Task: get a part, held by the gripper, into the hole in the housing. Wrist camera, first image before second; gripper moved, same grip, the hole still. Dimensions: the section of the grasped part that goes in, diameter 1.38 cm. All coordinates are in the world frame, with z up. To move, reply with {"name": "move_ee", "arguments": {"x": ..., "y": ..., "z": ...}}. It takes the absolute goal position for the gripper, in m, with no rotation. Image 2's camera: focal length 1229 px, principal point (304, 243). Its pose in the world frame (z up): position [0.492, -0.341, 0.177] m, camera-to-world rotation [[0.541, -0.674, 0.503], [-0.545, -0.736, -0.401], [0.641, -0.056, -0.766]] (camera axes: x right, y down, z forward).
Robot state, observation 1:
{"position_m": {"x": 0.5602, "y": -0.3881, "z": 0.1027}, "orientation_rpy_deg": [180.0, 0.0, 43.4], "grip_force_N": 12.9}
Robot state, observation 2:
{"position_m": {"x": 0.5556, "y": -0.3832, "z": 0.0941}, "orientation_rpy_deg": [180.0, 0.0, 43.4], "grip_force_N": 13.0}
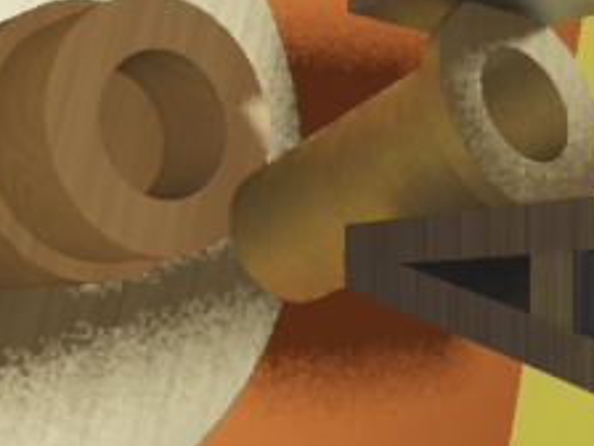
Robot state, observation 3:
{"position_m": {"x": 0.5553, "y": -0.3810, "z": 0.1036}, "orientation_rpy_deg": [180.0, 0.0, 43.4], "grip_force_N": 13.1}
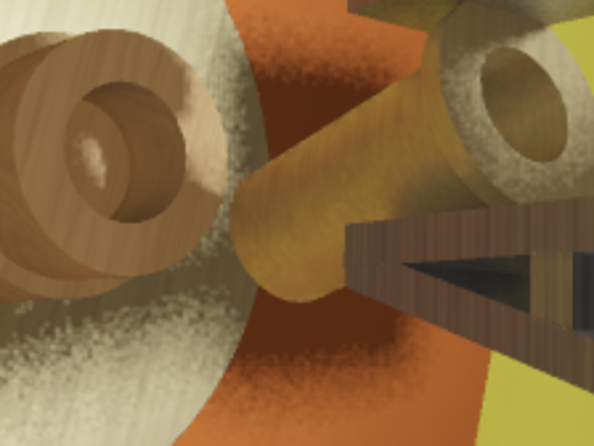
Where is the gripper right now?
{"x": 0.5553, "y": -0.3810, "z": 0.1036}
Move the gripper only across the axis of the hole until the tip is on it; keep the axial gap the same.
{"name": "move_ee", "arguments": {"x": 0.5533, "y": -0.3672, "z": 0.1036}}
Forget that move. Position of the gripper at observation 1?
{"x": 0.5602, "y": -0.3881, "z": 0.1027}
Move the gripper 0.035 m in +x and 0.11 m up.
{"name": "move_ee", "arguments": {"x": 0.5903, "y": -0.3810, "z": 0.2136}}
